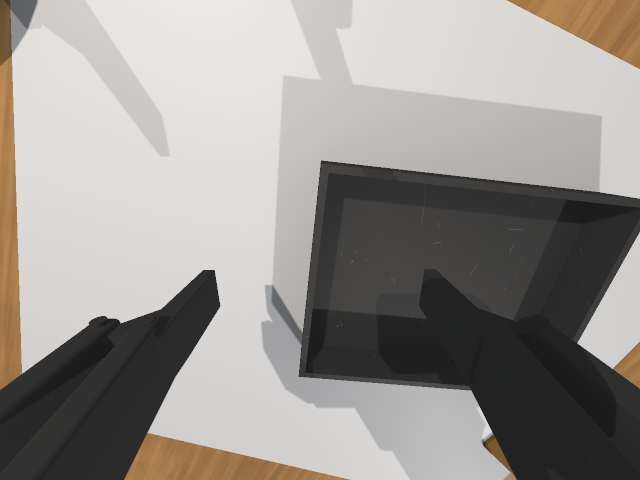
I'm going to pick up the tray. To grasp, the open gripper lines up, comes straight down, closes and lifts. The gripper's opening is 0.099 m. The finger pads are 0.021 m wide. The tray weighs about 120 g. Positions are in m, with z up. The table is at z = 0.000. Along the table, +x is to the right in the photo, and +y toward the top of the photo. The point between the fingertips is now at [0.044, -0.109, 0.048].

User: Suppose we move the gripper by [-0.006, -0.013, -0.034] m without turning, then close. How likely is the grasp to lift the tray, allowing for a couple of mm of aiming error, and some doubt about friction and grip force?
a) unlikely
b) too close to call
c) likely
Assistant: c
